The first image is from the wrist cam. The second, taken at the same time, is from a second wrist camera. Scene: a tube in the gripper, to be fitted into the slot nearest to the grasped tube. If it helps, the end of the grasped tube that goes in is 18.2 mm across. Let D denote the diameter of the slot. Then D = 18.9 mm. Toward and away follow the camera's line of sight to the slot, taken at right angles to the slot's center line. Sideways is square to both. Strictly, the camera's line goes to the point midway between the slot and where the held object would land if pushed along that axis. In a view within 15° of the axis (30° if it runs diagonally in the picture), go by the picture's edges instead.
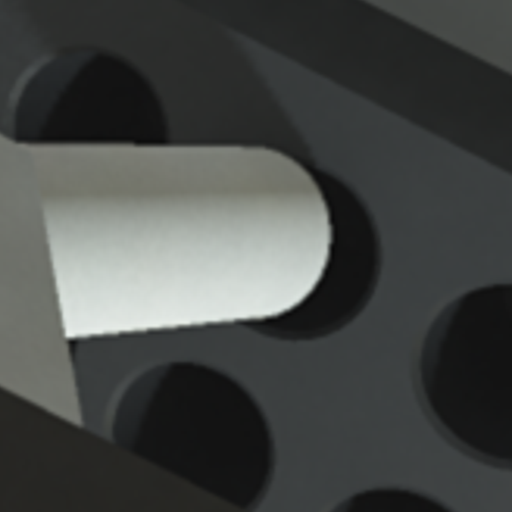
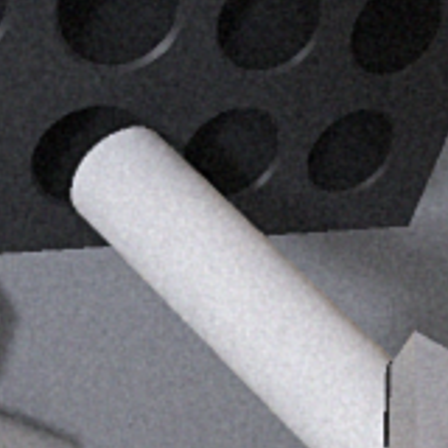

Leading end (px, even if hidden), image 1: (257, 231)
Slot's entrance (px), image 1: (287, 248)
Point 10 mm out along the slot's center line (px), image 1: (257, 266)
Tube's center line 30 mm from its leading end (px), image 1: (98, 239)
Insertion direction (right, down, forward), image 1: [0.52, -0.14, 0.85]
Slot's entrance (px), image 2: (92, 159)
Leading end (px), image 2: (115, 170)
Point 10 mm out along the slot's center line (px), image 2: (115, 196)
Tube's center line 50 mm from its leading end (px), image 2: (314, 367)
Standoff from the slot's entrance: 2 mm
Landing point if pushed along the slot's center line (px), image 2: (110, 162)
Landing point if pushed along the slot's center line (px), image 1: (263, 228)

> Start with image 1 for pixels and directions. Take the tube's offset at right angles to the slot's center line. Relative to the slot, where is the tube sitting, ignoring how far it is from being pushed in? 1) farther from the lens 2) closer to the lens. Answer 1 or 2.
1

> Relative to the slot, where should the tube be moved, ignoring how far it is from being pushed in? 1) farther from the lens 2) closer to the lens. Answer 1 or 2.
2

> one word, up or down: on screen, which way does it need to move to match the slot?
down

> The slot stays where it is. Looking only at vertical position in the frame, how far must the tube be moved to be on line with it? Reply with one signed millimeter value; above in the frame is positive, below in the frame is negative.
-3 mm

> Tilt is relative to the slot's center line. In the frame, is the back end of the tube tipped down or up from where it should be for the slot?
up

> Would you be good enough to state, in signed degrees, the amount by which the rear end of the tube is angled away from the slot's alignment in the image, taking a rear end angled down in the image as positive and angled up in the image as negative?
-13°

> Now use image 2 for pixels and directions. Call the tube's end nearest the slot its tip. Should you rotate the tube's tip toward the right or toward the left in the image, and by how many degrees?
Toward the right, 11°

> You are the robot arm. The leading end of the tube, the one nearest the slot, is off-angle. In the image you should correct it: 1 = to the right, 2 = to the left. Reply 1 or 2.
1
